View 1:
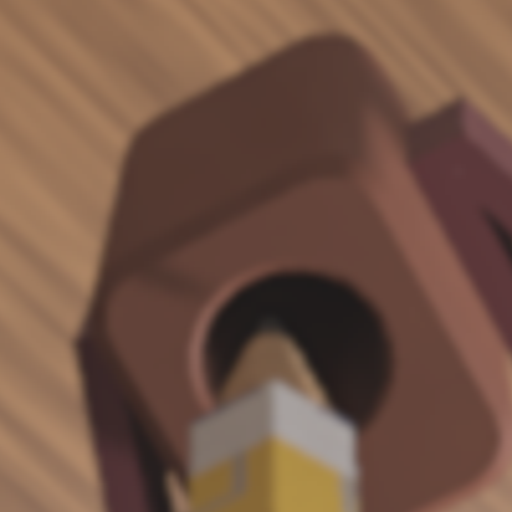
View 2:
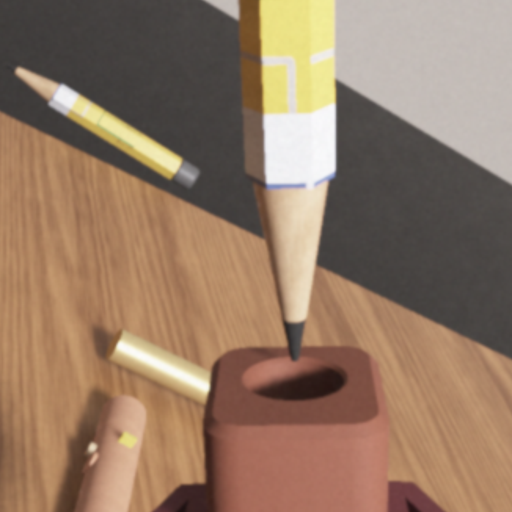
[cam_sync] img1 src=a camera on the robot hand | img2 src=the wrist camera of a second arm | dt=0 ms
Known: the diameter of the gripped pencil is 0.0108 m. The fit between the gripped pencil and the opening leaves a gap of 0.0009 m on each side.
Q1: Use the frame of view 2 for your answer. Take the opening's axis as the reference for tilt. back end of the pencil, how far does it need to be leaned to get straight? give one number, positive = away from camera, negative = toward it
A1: +3°

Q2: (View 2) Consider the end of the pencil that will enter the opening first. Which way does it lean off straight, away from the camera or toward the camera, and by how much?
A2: Away from the camera, 3°

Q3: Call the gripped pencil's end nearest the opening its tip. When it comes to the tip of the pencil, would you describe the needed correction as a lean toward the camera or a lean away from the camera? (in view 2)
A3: Toward

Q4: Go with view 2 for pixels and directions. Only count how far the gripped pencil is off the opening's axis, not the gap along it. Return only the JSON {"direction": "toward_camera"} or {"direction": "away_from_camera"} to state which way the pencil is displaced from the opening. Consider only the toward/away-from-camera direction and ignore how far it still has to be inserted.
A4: {"direction": "away_from_camera"}

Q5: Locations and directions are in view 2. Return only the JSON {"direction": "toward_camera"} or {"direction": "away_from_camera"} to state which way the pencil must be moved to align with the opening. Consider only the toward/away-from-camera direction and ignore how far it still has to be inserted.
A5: {"direction": "toward_camera"}

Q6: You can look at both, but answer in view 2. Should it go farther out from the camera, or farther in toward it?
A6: Farther in toward the camera, 3.2 mm.
